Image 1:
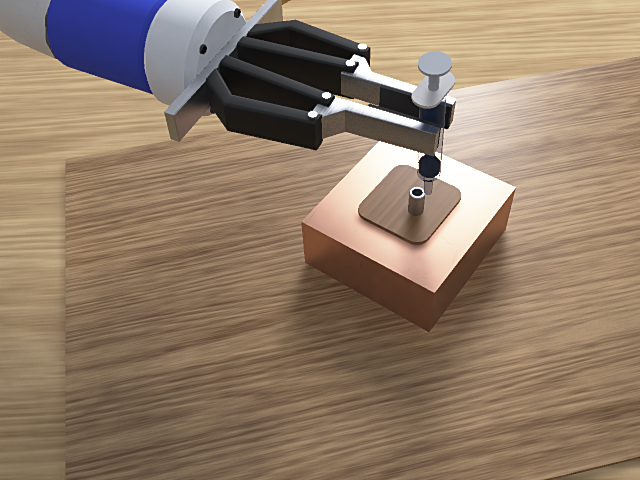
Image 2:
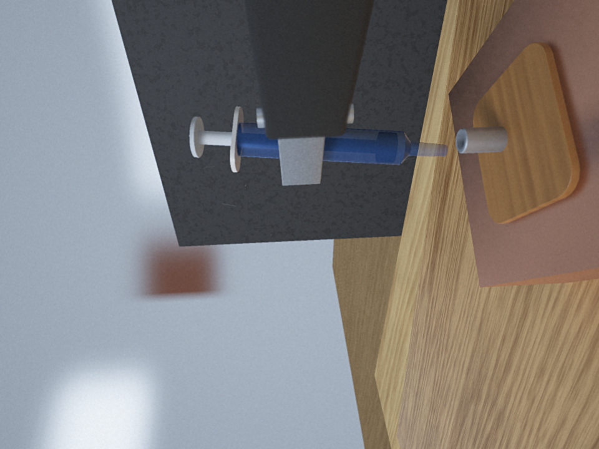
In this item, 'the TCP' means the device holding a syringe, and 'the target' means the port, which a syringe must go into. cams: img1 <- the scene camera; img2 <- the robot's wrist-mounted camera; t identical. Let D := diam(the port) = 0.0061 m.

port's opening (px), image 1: (417, 192)
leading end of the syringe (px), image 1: (427, 191)
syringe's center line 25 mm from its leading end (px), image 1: (429, 162)
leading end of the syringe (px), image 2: (445, 150)
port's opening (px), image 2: (460, 140)
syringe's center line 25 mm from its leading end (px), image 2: (378, 146)
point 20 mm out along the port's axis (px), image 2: (405, 143)
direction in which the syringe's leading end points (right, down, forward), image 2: [1.00, 0.06, -0.01]
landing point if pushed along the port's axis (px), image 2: (454, 150)
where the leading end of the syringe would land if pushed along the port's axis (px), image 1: (427, 195)

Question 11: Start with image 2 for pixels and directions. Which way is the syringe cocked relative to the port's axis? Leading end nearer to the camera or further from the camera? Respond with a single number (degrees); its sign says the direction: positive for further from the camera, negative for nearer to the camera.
-3.7

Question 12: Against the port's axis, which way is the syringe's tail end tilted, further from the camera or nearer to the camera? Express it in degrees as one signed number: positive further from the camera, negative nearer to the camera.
3.7

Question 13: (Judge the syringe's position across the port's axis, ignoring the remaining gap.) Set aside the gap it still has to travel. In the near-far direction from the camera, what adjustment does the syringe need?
Move it nearer the camera.

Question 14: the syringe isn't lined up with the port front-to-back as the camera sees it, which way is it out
back, away from the camera

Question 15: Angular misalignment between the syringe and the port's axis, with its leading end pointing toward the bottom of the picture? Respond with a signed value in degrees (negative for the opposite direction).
5.3

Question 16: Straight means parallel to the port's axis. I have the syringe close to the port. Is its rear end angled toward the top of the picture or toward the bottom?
Top
